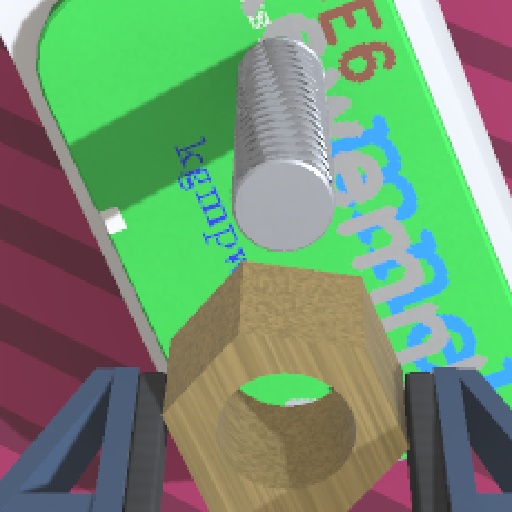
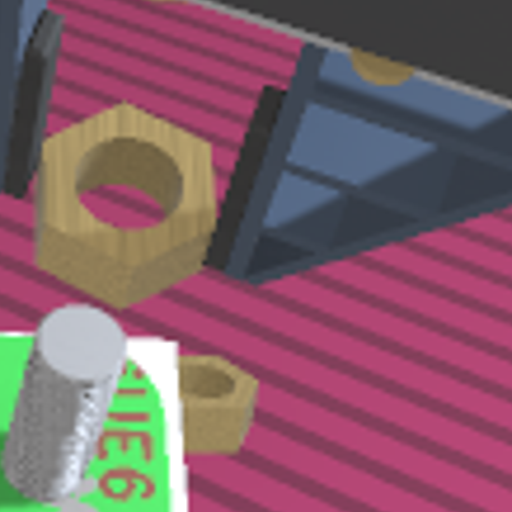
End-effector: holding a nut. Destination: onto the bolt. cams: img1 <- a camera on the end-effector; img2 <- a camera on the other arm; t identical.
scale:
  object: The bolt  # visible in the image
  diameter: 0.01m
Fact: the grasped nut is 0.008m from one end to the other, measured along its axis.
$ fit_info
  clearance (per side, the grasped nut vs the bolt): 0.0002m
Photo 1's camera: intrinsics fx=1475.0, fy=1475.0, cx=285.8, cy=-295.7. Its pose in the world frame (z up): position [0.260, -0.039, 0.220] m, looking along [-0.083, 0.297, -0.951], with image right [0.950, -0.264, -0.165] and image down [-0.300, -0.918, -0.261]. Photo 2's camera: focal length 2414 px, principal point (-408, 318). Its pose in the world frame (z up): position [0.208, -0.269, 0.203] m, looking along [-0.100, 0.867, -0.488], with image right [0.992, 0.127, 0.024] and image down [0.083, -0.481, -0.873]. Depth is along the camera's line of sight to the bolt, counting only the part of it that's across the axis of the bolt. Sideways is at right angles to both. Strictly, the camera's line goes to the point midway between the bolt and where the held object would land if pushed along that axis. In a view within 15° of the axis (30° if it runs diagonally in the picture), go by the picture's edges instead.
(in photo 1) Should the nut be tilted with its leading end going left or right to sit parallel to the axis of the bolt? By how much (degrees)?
1.2° left
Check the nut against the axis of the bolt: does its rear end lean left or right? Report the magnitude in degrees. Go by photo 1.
1.2° left
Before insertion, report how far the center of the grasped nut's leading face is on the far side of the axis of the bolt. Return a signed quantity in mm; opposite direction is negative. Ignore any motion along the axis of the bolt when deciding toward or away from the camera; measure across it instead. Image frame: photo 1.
0.1
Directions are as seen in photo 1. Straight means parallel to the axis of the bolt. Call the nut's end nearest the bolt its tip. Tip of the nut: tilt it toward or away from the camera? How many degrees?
Away, 4.1°
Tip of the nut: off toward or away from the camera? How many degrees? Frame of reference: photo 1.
Toward, 4.1°
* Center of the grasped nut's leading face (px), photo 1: (286, 351)
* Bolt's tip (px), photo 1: (283, 207)
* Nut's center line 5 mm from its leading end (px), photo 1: (286, 397)
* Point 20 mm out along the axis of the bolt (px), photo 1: (286, 341)
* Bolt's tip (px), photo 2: (81, 341)
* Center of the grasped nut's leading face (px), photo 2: (116, 229)
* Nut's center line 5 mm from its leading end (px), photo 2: (123, 202)
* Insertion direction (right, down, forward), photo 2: [0.01, 0.53, 0.85]
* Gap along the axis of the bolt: 21.3 mm
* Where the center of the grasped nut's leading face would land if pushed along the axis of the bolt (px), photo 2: (81, 342)
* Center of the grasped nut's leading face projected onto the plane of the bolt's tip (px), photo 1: (283, 207)
